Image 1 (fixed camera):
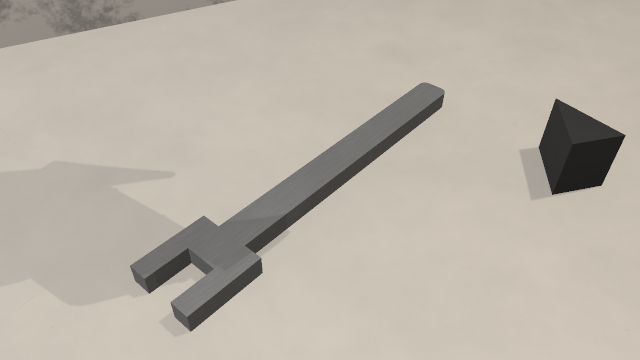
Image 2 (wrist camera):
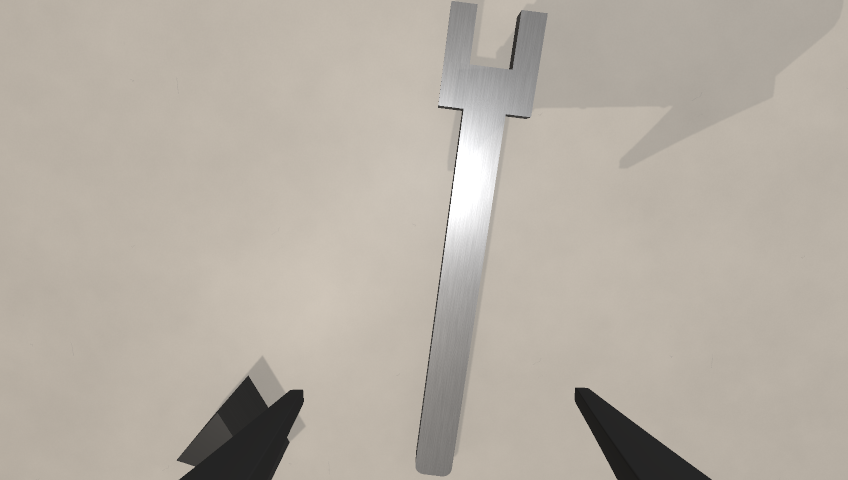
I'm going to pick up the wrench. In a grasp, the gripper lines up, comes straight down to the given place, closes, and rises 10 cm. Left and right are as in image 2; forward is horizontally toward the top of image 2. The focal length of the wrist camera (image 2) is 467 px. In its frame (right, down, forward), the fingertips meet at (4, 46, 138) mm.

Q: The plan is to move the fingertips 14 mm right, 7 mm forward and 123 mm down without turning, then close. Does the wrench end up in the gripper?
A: No.

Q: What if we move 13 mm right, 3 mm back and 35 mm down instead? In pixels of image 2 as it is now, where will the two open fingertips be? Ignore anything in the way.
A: (362, 356) and (580, 354)

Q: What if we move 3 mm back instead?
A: (304, 403) and (574, 402)
